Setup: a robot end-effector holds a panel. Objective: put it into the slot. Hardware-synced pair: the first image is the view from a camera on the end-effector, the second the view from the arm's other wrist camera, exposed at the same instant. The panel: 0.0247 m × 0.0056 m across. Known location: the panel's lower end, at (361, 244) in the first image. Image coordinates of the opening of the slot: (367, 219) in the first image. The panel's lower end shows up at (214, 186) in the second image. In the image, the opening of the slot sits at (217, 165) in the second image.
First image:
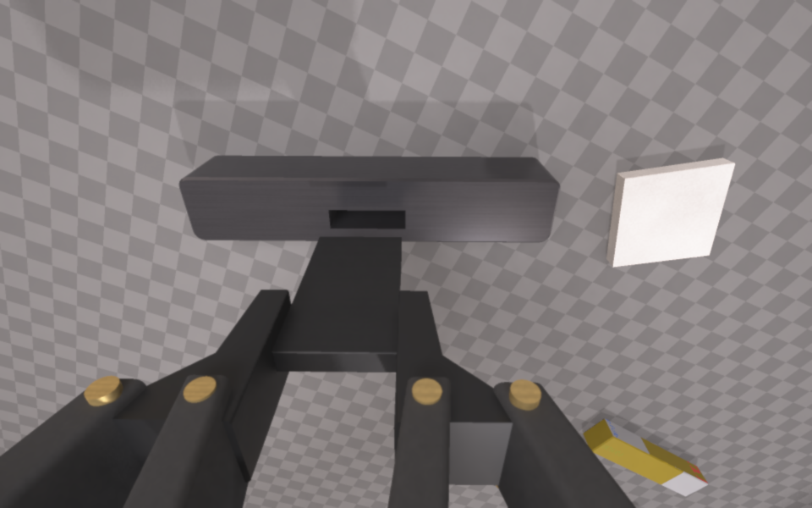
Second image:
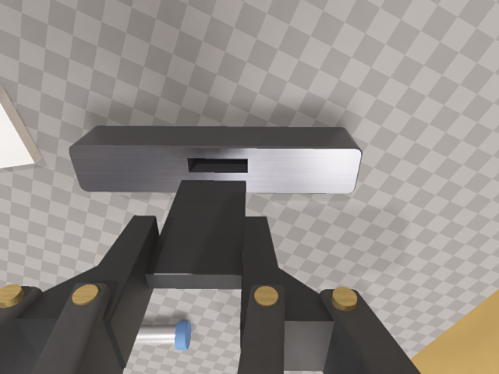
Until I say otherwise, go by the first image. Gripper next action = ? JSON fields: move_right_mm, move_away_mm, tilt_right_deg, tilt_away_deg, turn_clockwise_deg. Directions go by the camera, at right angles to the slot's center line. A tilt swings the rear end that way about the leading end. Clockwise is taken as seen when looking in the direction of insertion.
{"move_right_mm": 0.3, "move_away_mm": 0.0, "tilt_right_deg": 0, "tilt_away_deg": 0, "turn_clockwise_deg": 0}

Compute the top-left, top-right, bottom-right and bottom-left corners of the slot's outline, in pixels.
(328, 210), (405, 210), (405, 228), (330, 228)

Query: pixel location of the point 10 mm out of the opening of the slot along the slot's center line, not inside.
(364, 233)

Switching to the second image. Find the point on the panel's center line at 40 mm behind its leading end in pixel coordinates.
(198, 260)

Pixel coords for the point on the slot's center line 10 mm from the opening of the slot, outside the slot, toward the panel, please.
(215, 176)

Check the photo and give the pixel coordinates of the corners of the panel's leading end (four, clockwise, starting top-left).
(181, 179), (246, 180), (246, 192), (183, 192)

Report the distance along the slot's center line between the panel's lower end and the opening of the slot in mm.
17.3 mm

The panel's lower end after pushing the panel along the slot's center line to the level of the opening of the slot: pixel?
(218, 165)

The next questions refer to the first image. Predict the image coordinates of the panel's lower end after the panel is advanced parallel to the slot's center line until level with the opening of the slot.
(366, 219)
